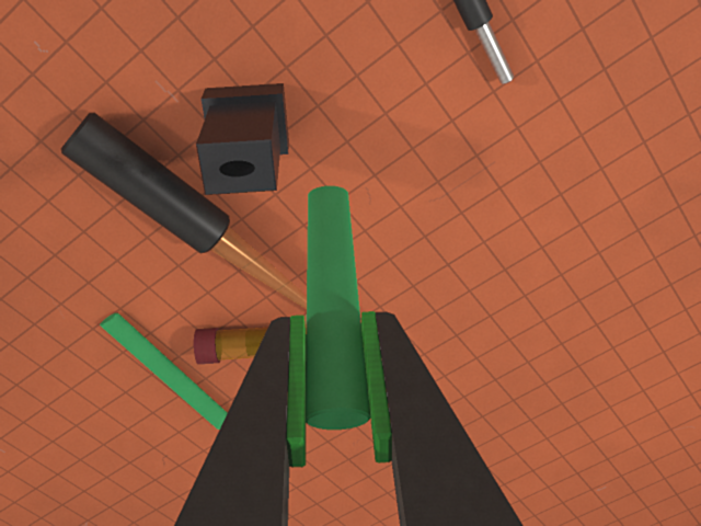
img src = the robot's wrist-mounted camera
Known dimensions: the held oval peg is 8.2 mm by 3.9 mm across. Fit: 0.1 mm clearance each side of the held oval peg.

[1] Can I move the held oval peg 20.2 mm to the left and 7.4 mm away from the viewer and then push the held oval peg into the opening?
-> Yes. It's already straight, so go ahead.
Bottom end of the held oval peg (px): (328, 193)
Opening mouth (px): (237, 168)
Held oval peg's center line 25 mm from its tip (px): (331, 260)
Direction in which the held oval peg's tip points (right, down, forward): [-0.03, -0.55, 0.83]
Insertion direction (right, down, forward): [-0.03, -0.55, 0.83]
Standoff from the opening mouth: 23.3 mm
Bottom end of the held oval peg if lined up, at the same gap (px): (227, 216)
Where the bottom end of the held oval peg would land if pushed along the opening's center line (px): (325, 148)
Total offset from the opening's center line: 21.5 mm
